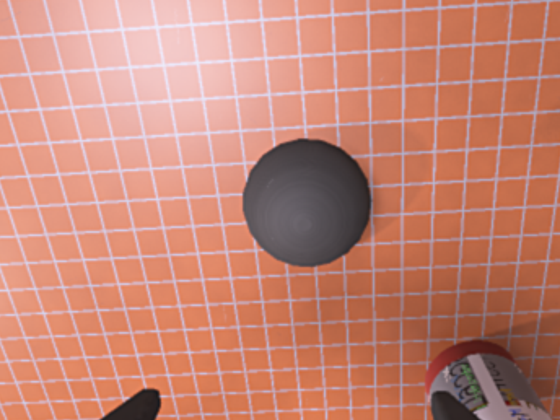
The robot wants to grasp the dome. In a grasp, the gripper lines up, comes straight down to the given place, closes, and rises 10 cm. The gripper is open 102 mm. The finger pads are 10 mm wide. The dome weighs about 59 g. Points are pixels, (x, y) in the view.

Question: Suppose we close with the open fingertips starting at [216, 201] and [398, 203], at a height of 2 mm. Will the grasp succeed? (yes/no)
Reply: yes
